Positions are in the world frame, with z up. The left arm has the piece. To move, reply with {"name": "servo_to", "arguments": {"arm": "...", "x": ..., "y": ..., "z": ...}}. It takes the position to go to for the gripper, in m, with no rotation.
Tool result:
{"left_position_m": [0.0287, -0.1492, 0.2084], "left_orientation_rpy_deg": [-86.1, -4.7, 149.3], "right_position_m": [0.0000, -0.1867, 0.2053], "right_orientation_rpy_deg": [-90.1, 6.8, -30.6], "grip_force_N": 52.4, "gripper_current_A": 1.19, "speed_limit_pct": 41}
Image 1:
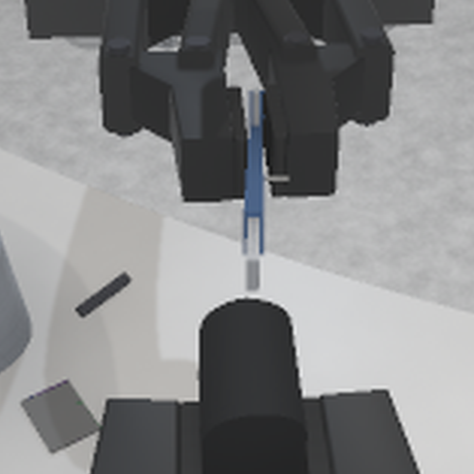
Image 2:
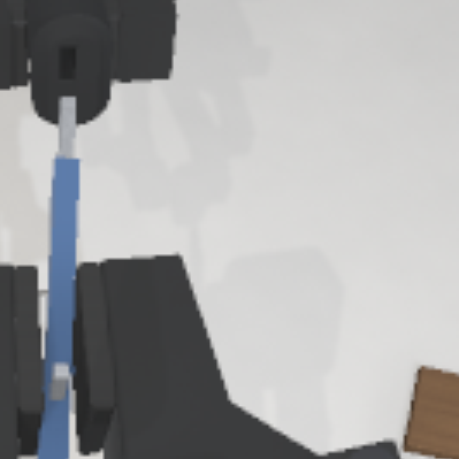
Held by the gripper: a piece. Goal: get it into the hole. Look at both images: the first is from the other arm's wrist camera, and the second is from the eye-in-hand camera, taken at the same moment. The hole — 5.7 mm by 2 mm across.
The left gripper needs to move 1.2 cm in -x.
{"name": "servo_to", "arguments": {"arm": "left", "x": 0.0167, "y": -0.1492, "z": 0.2084}}
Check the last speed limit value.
41%
